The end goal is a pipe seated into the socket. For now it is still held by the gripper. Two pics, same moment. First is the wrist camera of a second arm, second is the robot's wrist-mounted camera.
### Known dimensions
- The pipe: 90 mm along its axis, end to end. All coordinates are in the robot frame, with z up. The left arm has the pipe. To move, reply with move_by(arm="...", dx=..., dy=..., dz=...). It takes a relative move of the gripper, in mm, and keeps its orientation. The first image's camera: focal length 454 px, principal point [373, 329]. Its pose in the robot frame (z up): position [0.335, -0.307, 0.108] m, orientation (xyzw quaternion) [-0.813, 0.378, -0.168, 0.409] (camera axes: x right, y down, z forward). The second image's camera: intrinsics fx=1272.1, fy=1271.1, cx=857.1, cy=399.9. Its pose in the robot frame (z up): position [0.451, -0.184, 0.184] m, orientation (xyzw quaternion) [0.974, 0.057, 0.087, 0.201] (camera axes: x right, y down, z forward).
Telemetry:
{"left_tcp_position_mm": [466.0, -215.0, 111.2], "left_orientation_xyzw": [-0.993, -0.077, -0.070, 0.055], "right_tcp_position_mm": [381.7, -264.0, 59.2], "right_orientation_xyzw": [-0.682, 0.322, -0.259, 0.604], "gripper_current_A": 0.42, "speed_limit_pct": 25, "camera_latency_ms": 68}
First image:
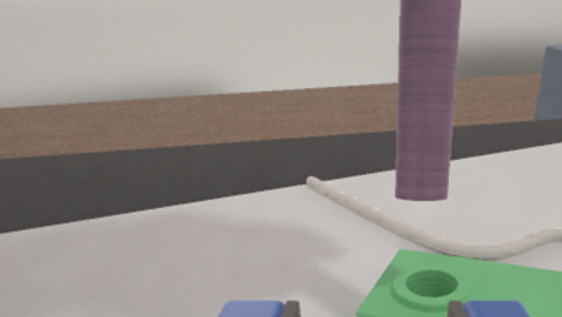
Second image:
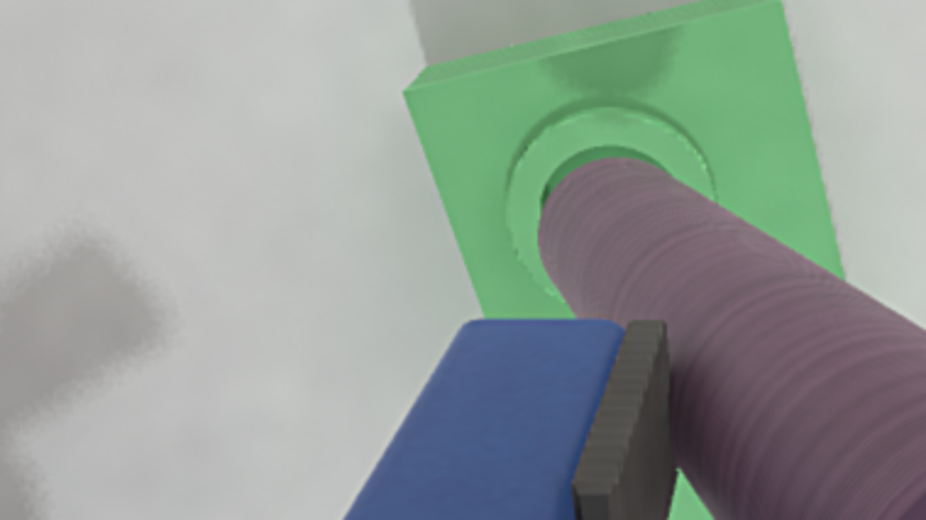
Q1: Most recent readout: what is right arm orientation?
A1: [-0.682, 0.322, -0.259, 0.604]

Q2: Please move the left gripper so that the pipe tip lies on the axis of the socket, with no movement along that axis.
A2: move_by(arm="left", dx=-0.9, dy=-6.2, dz=0.0)

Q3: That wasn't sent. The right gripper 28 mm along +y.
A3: move_by(arm="right", dx=0.0, dy=28.0, dz=0.0)
